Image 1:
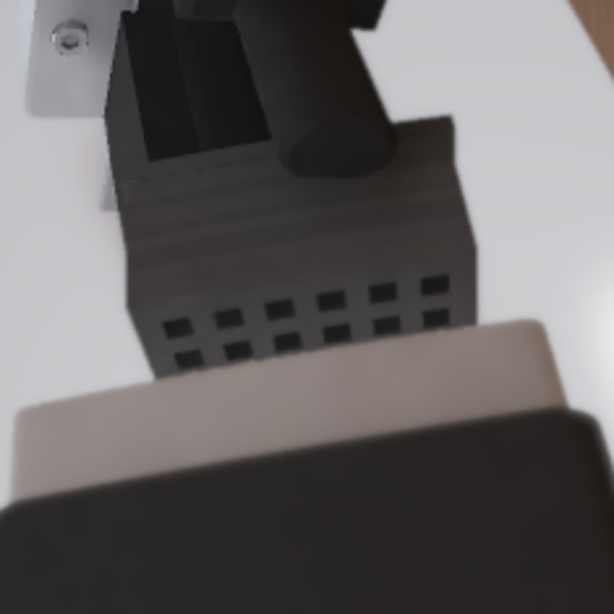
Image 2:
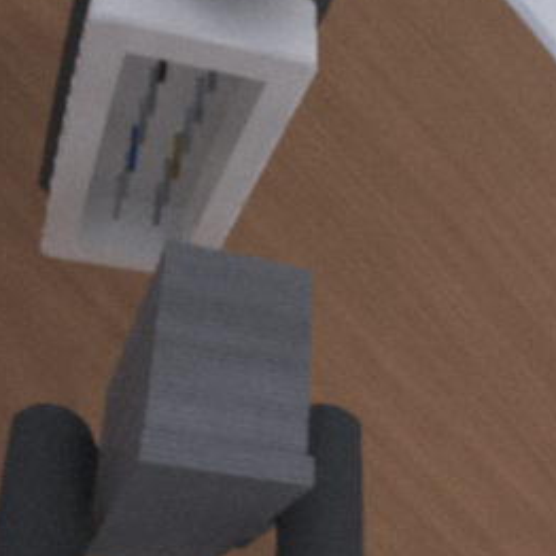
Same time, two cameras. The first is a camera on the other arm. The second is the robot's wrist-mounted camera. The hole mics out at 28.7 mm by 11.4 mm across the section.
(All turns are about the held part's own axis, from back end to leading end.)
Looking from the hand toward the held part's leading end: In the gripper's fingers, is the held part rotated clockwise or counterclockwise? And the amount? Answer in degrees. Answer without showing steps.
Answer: Clockwise, 21.1°
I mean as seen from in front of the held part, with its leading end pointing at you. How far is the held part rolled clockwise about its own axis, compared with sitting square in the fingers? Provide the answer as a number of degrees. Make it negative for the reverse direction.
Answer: -21.1
